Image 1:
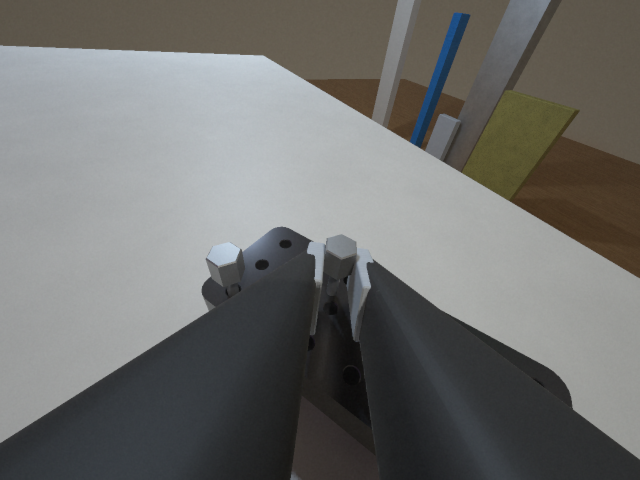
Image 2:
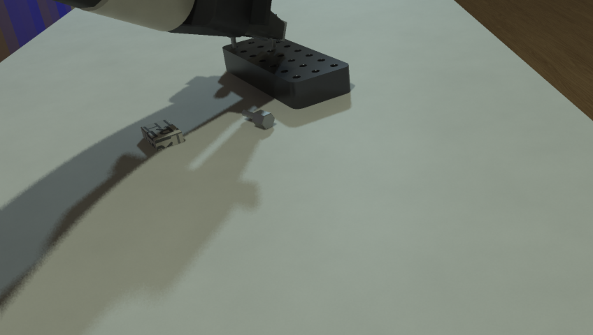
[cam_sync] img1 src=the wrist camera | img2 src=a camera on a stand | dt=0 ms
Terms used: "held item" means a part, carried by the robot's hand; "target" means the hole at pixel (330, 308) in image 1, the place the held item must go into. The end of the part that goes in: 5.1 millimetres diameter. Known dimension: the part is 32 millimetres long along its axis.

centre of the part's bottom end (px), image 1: (331, 291)
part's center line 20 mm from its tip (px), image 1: (337, 265)
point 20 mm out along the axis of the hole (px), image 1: (336, 282)
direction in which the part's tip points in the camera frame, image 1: [-0.10, 0.74, 0.66]
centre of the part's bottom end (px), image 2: (273, 46)
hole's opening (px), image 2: (270, 51)
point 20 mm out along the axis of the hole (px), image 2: (267, 30)
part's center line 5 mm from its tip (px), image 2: (273, 41)
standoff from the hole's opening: 2.0 mm
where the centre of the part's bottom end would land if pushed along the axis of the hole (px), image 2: (274, 48)
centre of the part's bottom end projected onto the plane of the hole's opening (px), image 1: (331, 294)

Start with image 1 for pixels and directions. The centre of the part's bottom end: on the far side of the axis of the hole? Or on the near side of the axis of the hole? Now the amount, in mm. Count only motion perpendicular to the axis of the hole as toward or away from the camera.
far side, 7.3 mm

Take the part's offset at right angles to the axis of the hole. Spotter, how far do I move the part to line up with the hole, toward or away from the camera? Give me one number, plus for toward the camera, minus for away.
+7.3 mm

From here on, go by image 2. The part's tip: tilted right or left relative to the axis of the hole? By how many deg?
0 degrees
